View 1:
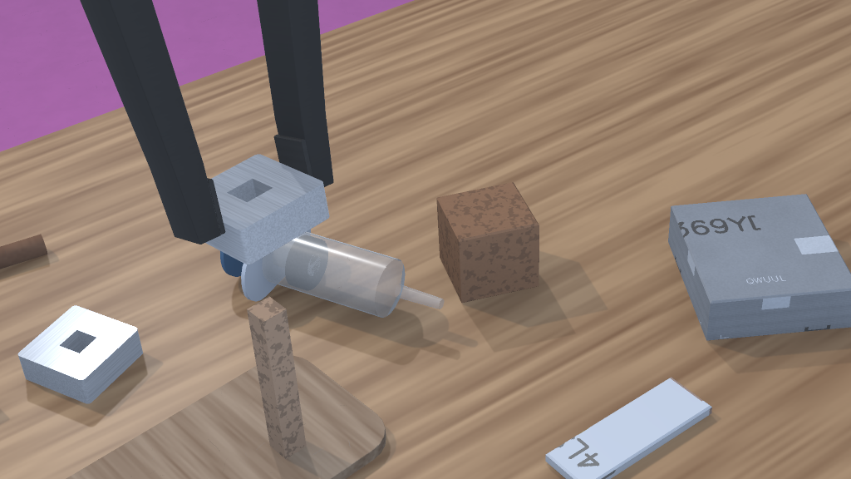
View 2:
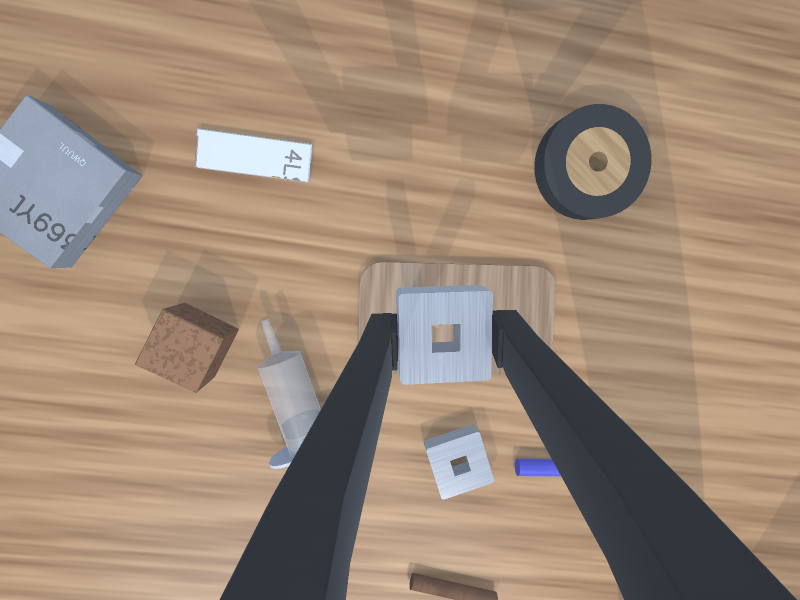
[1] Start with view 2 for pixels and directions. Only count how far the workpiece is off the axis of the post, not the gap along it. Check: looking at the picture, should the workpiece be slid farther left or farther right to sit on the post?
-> Farther right
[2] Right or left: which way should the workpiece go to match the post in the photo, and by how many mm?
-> Right, 1.4 mm
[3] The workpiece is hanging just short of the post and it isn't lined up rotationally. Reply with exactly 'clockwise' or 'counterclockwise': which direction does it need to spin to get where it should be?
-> clockwise
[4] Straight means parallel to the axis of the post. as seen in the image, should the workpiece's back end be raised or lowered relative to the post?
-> it should be raised.
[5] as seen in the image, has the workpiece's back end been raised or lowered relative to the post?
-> it's been lowered.
